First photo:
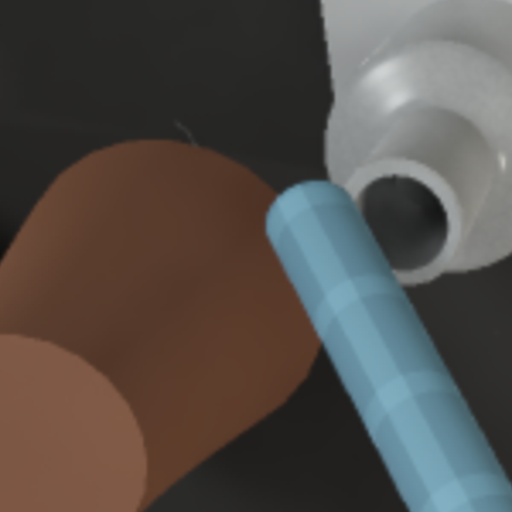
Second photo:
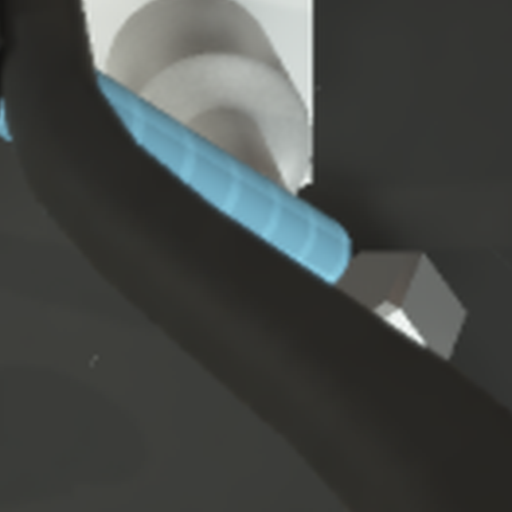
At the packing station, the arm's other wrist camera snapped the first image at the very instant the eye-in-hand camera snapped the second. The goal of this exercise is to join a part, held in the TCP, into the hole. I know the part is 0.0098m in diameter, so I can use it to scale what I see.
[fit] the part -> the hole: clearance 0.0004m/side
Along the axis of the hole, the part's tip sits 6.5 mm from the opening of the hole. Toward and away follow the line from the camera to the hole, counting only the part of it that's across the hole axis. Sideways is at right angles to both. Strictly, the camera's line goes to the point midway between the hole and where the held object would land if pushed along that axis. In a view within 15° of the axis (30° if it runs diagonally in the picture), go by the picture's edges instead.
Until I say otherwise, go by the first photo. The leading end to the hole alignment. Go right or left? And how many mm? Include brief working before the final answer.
Leading end at [310, 218], hole at [400, 223]
Gap along the axis ≈ 6.5 mm
Pushed straight in, it lands at [322, 204]
Its miss has a component of 76.0 px left
Scale that way ≈ 9.17 px/mm
Offset = 76.0 / 9.17 = 8.3 mm
Answer: right, 8.3 mm

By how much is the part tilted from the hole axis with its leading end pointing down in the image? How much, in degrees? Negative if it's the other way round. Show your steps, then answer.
Leading end at [310, 218]
30 mm back along its center line: [413, 410]
If it were straight, that would be at [250, 292]
The difference has a component of 141.0 px down in the image
At about 10.17 px/mm, that's 141.0 / 10.17 = 13.9 mm
Its rear end leans asin(13.9 / 30) = 28° that way, so its leading end points up in the image
Answer: -28

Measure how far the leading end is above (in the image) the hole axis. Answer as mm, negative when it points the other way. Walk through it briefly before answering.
Leading end at [310, 218], hole at [400, 223]
Gap along the axis ≈ 6.5 mm
Pushed straight in, it lands at [322, 204]
Its miss has a component of 19.6 px up in the image
Scale that way ≈ 9.21 px/mm
Offset = 19.6 / 9.21 = 2.1 mm
Answer: 2.1

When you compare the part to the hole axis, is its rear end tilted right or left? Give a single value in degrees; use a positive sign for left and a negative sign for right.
-25

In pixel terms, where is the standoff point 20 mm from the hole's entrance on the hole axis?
[371, 269]

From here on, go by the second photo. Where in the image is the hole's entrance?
[244, 222]

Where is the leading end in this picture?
[313, 252]

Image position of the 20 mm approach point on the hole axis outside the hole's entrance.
[263, 274]

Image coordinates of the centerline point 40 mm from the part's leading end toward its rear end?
[210, 193]

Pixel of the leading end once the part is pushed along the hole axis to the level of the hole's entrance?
[306, 235]
